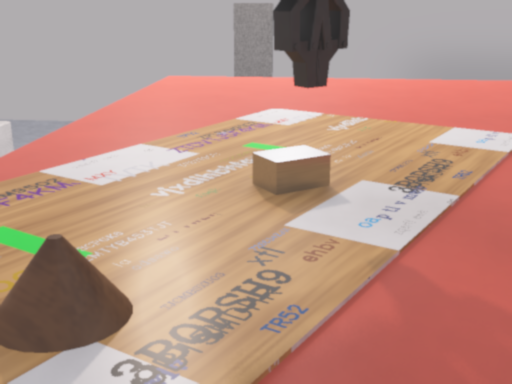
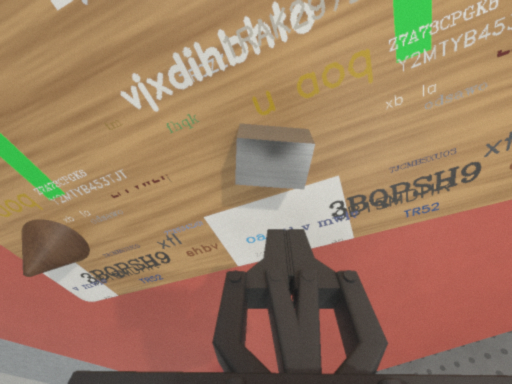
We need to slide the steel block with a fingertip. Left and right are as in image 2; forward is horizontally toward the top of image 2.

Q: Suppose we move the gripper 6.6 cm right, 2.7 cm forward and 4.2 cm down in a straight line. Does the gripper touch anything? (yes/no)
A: no
